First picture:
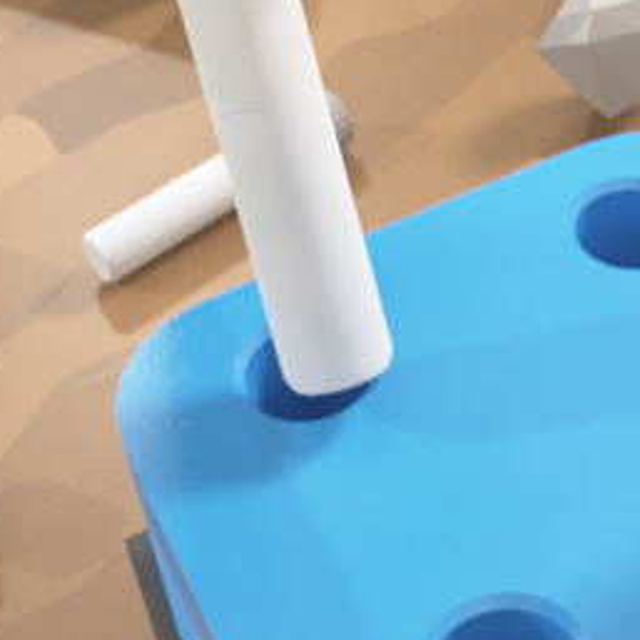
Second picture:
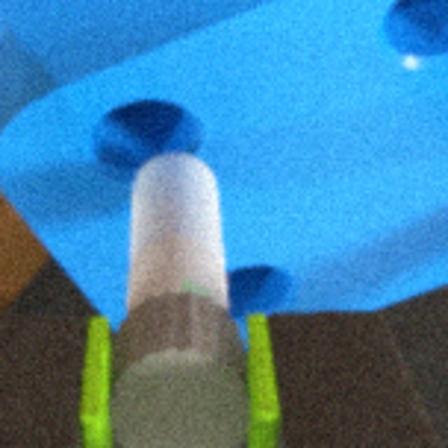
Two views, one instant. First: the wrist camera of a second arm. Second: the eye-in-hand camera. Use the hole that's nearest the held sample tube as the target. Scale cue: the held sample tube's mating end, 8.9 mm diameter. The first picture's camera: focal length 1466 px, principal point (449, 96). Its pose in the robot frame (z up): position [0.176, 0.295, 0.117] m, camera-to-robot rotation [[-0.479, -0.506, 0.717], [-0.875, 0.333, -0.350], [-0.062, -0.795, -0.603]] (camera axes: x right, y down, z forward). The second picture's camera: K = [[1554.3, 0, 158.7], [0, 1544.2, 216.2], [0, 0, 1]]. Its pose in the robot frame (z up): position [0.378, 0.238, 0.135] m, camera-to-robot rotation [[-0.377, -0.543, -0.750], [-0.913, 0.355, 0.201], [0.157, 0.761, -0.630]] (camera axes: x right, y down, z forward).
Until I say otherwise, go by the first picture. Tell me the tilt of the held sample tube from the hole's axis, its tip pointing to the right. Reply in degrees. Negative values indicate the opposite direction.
6
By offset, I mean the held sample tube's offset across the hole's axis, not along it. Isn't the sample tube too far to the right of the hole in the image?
Yes
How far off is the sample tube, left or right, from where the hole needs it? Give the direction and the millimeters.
2.6 mm right
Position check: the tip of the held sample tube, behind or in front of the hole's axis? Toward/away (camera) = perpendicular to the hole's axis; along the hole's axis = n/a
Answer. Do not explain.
in front
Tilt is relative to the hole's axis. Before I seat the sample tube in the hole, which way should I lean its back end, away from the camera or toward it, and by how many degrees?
Toward the camera, by 30 degrees.
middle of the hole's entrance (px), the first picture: (308, 364)
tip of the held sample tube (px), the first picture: (341, 373)
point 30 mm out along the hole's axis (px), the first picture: (258, 79)
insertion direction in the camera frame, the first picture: [0.06, 0.80, 0.60]
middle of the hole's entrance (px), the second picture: (142, 141)
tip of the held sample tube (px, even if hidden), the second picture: (175, 189)
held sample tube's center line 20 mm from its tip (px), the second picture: (176, 261)
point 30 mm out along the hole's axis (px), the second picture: (190, 372)
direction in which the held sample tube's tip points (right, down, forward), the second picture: [0.00, -0.37, 0.93]
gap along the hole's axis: 3.3 mm
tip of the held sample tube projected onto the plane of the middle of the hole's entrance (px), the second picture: (170, 166)
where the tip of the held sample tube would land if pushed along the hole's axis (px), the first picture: (345, 401)
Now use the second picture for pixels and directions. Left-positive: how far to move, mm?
2.3 mm
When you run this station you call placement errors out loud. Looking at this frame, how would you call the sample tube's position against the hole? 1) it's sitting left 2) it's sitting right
2
